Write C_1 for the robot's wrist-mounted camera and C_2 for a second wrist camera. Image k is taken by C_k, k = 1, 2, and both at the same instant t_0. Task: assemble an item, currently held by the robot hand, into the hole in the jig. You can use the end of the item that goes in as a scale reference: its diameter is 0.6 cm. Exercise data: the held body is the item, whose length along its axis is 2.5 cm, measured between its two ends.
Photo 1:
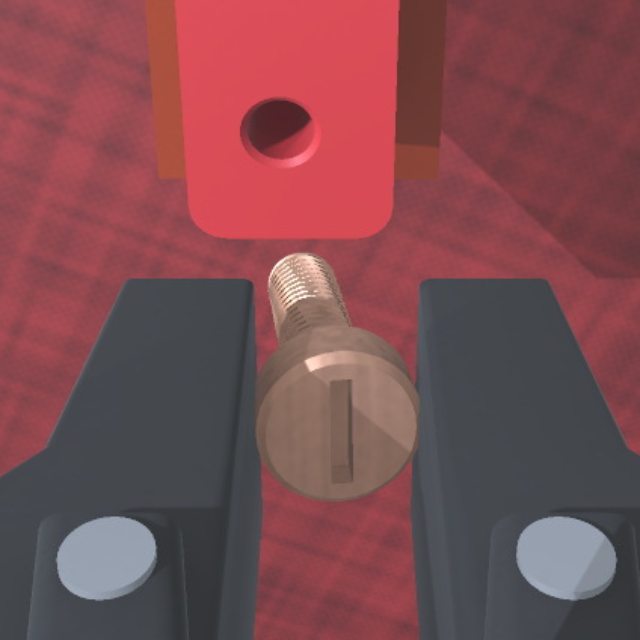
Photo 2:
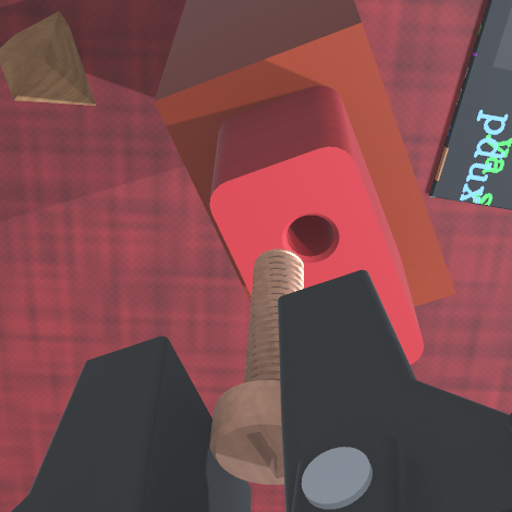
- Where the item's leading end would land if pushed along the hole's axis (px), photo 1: [305, 190]
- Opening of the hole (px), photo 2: [310, 238]
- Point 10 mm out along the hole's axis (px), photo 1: [276, 186]
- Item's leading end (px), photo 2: [279, 265]
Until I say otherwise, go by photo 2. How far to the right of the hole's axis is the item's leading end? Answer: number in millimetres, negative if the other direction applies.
-4.1
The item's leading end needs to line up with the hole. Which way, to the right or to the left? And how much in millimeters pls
4.1 mm right
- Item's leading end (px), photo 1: [301, 282]
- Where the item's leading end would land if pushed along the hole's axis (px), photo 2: [277, 204]
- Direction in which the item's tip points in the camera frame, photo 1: [-0.13, -0.29, 0.95]
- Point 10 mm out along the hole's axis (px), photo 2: [314, 277]
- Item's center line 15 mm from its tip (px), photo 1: [322, 361]
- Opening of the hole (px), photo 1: [280, 133]
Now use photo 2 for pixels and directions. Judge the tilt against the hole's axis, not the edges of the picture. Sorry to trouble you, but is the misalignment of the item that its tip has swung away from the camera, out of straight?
No
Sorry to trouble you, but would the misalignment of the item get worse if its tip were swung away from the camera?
No
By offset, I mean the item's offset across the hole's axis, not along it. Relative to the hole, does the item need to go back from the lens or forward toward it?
Back from the lens, 5.4 mm.
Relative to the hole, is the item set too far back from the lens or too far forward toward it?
Too far forward toward the lens, 5.4 mm.
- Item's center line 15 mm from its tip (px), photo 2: [273, 368]
